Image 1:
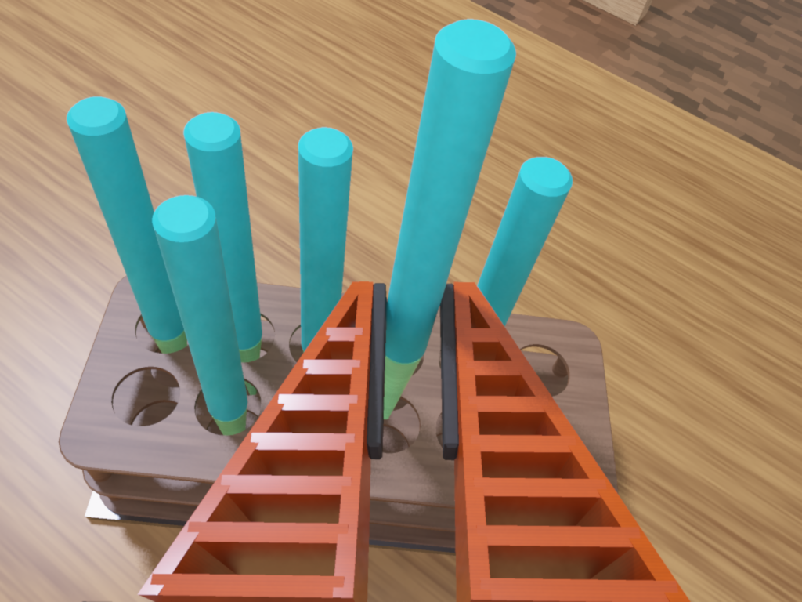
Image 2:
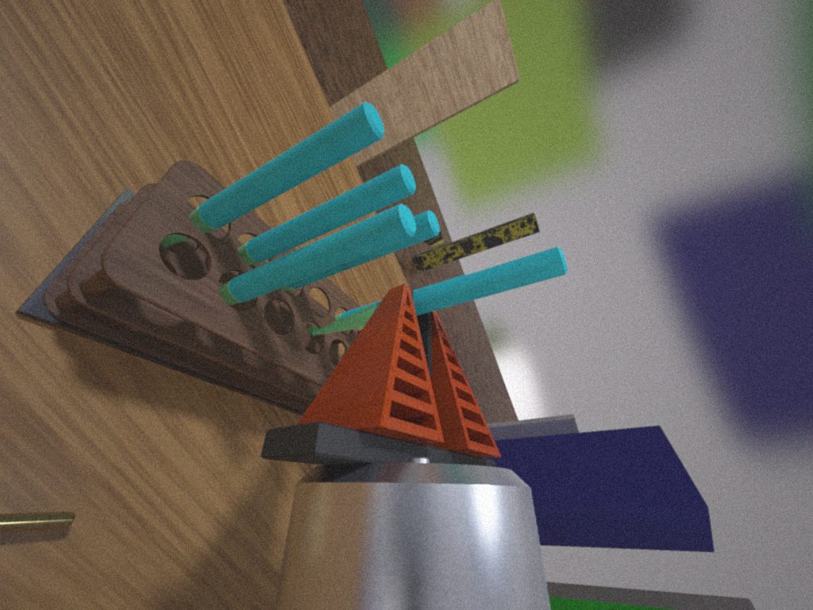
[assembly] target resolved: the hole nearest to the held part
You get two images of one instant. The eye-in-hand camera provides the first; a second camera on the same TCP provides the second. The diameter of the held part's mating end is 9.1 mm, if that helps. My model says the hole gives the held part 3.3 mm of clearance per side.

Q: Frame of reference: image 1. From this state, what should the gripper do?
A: It's lined up and straight, so guide it straight in.
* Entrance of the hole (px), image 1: (388, 422)
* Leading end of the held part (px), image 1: (385, 415)
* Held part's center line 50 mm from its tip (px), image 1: (412, 305)
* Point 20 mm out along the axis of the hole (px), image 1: (397, 386)
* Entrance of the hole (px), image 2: (312, 337)
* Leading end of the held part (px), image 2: (313, 333)
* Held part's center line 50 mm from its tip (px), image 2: (411, 304)
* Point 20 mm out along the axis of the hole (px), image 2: (348, 326)
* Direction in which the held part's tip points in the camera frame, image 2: [-0.88, 0.26, 0.39]
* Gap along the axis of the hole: 1 mm
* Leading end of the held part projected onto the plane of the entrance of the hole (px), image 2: (312, 333)
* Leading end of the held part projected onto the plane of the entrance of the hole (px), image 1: (385, 417)
